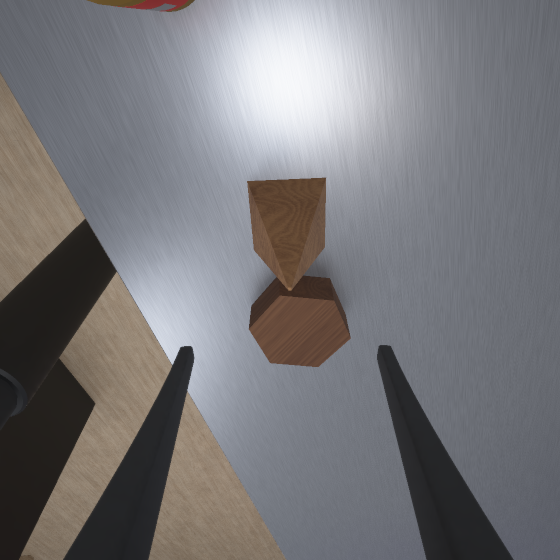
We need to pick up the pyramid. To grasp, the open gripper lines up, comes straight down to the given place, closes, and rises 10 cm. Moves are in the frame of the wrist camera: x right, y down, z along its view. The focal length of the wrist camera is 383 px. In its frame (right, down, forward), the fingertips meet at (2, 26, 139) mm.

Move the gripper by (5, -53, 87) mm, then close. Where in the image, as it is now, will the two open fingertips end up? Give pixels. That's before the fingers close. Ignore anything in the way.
(234, 236) and (347, 235)

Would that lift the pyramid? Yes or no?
No

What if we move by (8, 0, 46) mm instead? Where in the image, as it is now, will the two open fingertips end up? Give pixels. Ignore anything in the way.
(231, 334) and (369, 333)
